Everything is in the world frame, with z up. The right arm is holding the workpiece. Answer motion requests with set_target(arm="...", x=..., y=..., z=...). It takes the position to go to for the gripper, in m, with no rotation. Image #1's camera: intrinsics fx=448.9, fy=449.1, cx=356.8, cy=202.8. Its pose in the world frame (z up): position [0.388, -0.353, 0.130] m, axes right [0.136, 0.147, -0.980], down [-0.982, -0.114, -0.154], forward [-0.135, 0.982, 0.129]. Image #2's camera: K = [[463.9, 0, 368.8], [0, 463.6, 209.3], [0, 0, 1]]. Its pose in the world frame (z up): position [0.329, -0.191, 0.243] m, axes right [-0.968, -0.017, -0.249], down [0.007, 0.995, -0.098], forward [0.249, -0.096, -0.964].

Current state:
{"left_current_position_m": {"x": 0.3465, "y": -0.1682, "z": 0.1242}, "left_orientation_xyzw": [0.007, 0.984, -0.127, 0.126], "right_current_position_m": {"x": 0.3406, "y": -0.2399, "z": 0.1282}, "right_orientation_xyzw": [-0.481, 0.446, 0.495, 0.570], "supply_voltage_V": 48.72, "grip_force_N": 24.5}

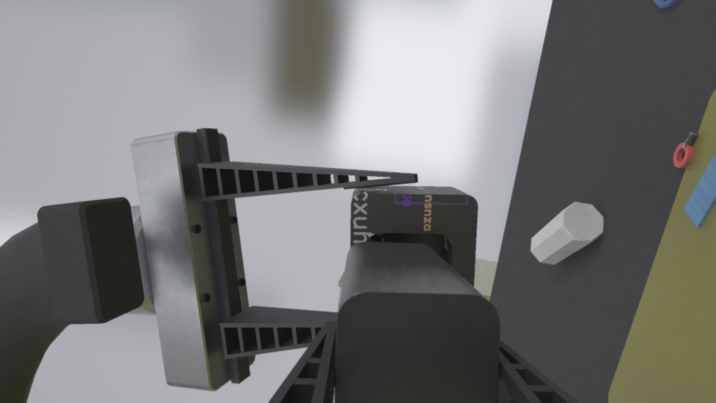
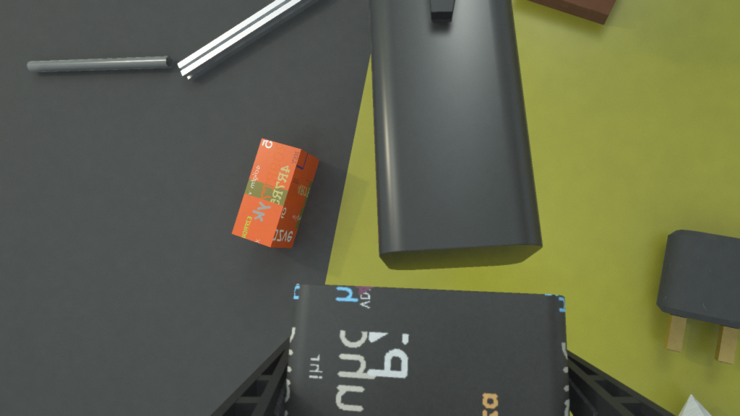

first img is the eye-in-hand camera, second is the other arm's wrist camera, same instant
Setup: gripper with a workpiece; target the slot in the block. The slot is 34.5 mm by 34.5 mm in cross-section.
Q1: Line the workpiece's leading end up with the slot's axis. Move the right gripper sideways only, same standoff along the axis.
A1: set_target(arm="right", x=0.3432, y=-0.2390, z=0.1215)

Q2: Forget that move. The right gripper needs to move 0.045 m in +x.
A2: set_target(arm="right", x=0.3856, y=-0.2399, z=0.1282)
